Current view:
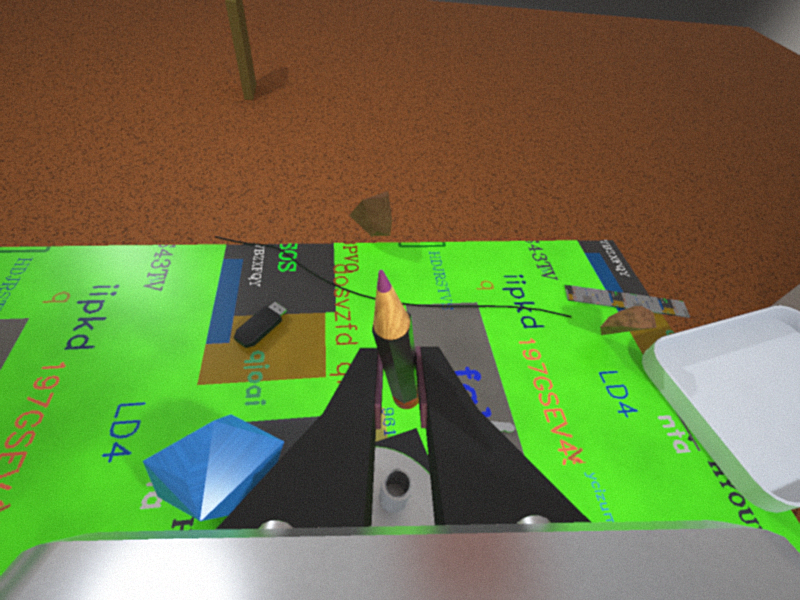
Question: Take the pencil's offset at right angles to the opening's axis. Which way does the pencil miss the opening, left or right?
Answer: left

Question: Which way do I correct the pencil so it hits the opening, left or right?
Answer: right

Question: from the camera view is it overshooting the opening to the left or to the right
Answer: to the left

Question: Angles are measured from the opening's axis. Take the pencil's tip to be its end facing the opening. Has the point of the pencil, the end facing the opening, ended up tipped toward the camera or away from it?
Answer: Away from it

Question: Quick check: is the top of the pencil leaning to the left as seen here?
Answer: Yes.

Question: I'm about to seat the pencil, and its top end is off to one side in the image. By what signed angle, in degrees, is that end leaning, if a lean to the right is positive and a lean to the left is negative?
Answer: -6.9°

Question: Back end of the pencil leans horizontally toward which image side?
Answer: Left

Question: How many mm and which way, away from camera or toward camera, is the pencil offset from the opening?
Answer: 12.0 mm away from the camera.

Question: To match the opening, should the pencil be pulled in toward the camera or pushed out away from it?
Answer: Pulled in
